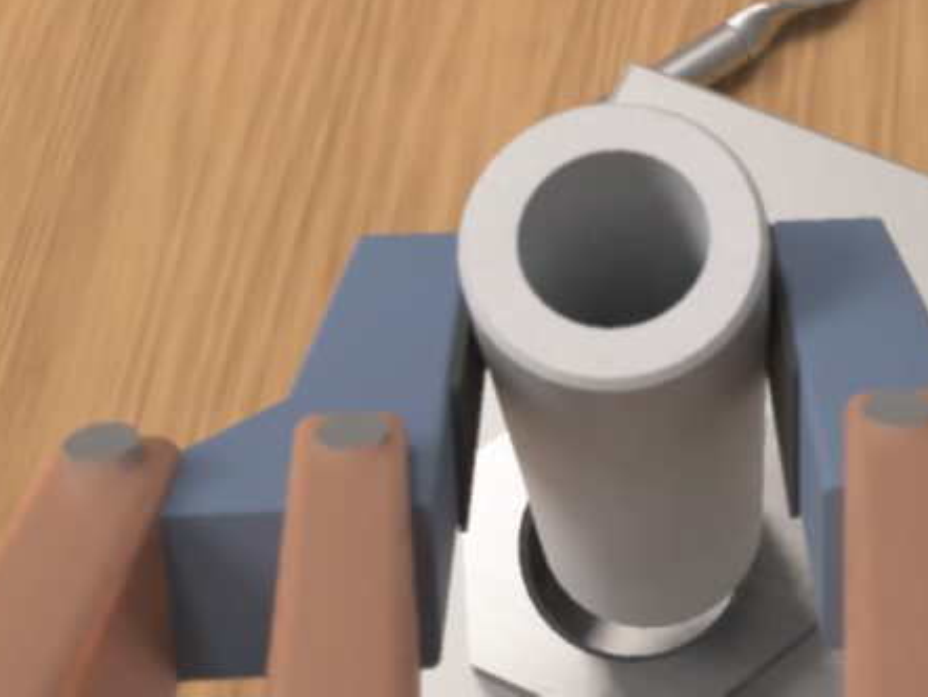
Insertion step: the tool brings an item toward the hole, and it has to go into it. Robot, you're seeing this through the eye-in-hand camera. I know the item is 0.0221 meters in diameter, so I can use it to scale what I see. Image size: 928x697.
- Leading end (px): (651, 513)
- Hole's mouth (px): (636, 540)
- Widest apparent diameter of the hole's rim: 221 px
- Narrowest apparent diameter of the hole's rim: 214 px
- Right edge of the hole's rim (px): (744, 531)
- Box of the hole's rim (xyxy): [527, 434, 745, 653]
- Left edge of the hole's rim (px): (527, 549)
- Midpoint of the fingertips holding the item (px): (623, 292)
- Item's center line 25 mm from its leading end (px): (640, 431)
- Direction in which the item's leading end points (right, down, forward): [0.00, 0.53, 0.85]
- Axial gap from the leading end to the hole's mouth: 9.0 mm
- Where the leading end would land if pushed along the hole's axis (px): (652, 540)
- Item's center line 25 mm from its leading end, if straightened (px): (646, 427)

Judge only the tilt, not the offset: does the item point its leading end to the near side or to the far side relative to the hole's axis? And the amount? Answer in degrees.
1° to the far side

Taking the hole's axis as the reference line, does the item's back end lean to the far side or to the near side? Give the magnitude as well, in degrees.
1° to the near side

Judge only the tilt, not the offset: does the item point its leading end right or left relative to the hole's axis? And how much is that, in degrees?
1° right
